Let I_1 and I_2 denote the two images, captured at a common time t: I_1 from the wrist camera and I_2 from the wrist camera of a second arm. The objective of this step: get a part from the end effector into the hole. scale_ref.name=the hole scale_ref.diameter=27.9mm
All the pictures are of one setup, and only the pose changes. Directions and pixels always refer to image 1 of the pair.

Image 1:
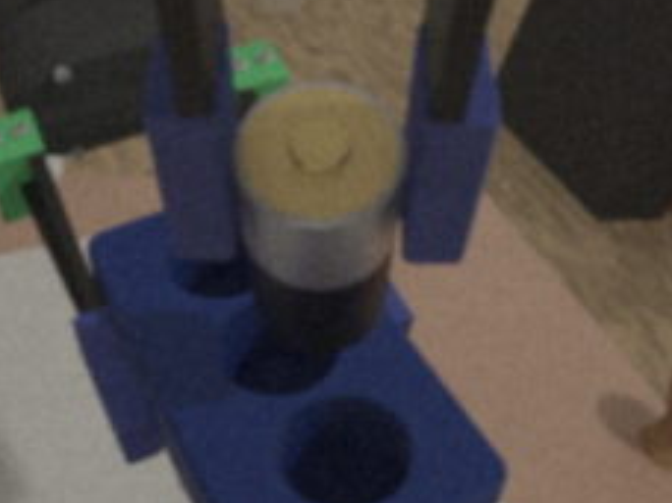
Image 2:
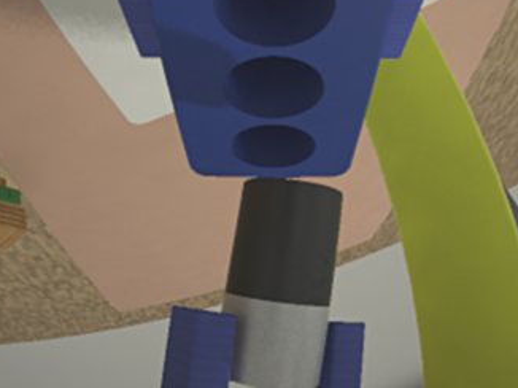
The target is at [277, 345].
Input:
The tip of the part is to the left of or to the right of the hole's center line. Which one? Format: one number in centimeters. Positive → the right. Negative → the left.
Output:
0.9

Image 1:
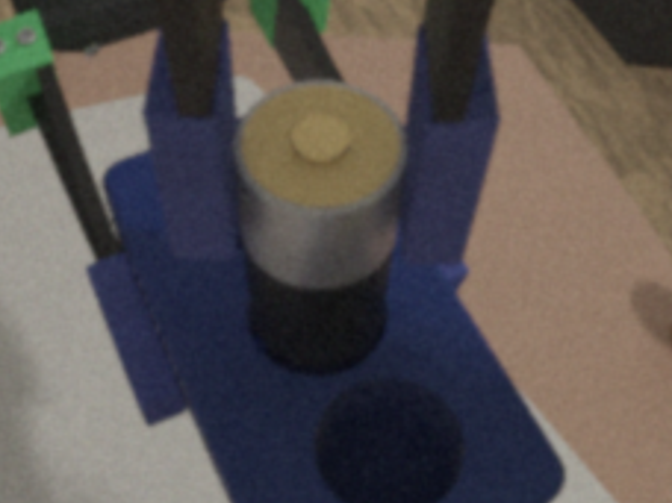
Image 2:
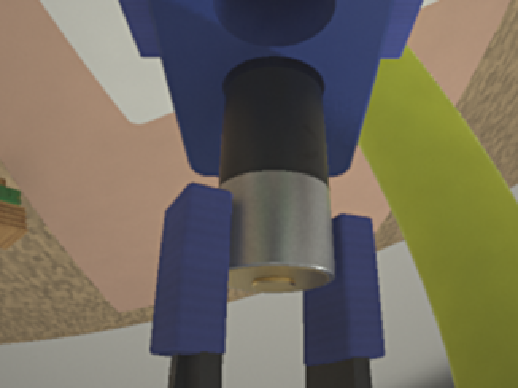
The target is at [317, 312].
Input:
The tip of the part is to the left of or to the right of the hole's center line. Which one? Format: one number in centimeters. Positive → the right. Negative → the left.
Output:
0.0
